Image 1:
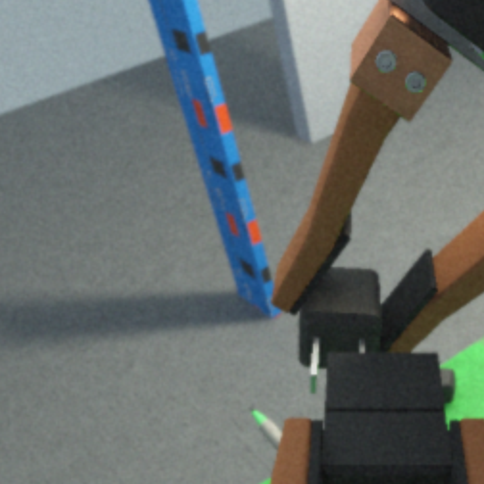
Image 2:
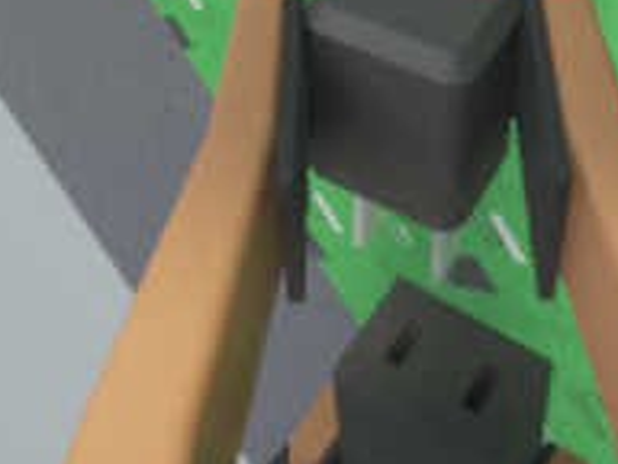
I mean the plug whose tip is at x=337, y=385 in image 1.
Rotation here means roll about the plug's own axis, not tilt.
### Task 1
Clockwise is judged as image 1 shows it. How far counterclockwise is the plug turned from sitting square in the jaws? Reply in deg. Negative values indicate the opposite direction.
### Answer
30
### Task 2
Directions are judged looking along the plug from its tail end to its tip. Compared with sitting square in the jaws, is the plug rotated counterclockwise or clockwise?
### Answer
Clockwise
